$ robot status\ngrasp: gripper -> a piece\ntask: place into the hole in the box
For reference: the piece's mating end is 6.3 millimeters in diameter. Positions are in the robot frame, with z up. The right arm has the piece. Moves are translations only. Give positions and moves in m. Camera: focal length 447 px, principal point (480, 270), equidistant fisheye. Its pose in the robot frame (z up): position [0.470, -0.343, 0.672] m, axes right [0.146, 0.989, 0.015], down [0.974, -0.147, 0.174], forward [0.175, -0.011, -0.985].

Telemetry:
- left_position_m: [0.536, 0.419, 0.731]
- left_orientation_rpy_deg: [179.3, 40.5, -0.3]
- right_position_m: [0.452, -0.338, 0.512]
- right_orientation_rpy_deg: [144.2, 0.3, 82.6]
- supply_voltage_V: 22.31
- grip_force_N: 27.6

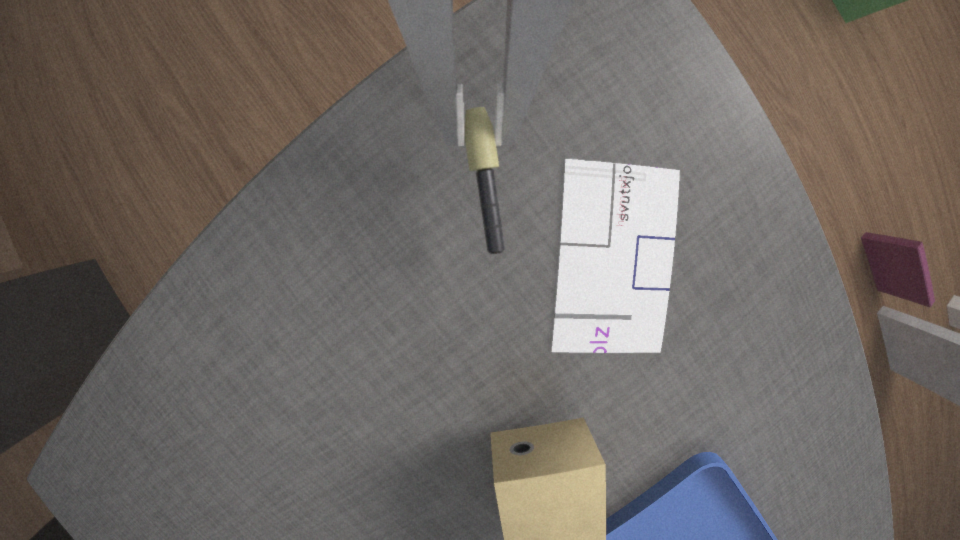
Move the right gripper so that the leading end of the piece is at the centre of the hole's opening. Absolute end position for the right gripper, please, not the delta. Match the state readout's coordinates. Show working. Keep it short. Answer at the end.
Now at [0.452, -0.338, 0.512]
Move by [0.081, -0.001, 0.000]
x: 0.452 + 0.081 = 0.533
y: -0.338 - 0.001 = -0.339
z: 0.512 + 0.000 = 0.512
Answer: [0.533, -0.339, 0.512]
